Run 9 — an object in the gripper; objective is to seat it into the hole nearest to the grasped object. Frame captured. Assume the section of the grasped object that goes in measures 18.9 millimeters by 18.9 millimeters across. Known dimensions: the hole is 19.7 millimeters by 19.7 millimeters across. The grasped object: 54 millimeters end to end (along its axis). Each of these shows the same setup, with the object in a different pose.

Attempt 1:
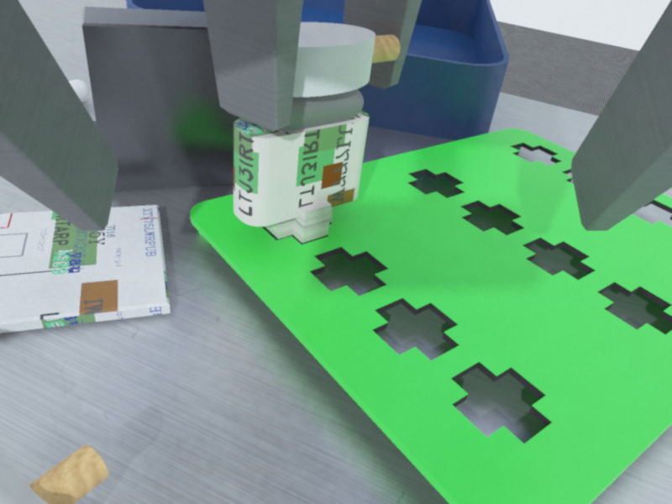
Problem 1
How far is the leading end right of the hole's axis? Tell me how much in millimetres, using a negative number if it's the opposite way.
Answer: 0
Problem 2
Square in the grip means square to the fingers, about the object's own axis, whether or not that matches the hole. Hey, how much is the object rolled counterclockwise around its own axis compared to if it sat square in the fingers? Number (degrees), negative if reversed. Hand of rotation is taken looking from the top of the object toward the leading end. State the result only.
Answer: -17
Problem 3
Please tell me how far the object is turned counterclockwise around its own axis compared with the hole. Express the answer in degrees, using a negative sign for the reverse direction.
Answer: 0
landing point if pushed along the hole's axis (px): [296, 224]
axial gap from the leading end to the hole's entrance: 0 mm

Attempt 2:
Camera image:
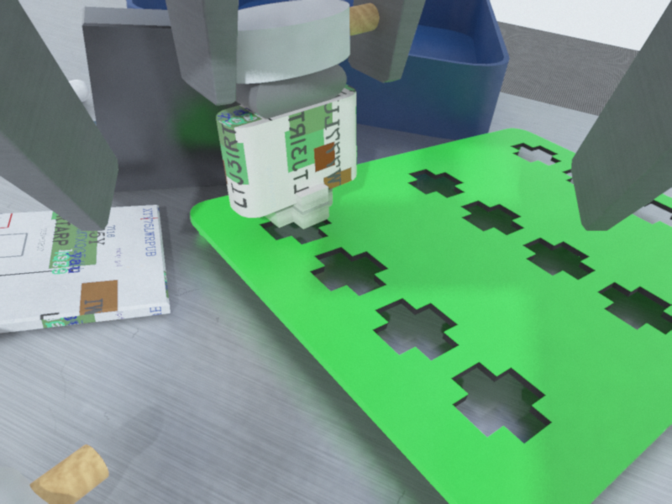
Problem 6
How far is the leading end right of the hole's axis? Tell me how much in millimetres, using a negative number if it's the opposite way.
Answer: 0
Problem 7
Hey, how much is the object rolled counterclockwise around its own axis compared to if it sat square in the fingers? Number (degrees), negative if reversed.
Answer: 0
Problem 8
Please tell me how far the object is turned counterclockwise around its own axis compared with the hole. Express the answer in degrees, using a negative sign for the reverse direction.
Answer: 0
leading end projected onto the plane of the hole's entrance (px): [296, 223]
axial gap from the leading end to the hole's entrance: 5 mm

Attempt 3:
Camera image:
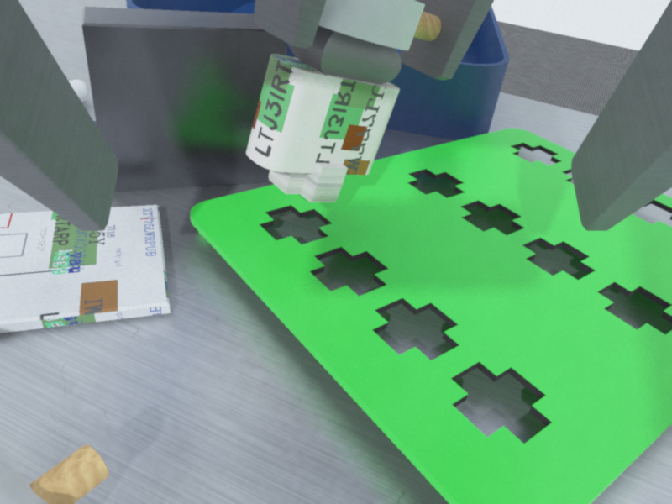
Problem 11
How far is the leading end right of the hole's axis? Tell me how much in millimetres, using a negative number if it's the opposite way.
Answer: +1
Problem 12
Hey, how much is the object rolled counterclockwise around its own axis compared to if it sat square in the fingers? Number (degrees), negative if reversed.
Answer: 0
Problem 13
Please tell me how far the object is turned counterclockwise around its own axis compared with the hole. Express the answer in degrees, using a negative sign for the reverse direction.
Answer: 0
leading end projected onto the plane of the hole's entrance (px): [300, 227]
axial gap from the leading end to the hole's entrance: 13 mm

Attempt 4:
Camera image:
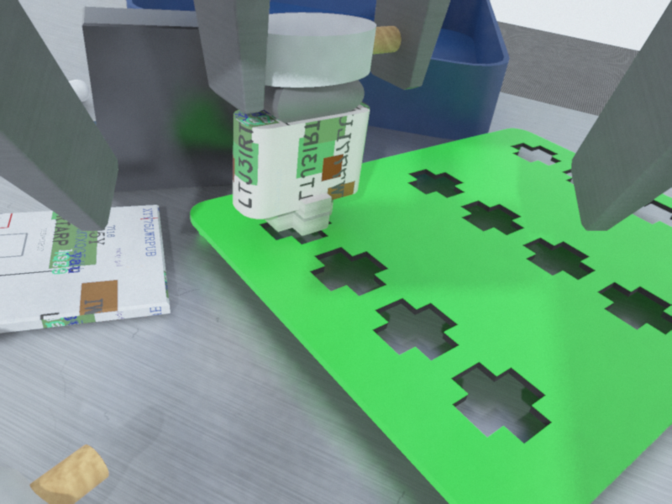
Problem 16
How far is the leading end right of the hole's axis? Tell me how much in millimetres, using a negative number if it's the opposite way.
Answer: 0
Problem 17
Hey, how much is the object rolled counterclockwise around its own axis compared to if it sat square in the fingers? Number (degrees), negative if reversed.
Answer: 0
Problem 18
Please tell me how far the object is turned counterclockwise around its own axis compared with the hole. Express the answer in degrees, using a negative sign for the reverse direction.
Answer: 0
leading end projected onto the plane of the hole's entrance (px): [296, 223]
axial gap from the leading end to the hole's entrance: 2 mm
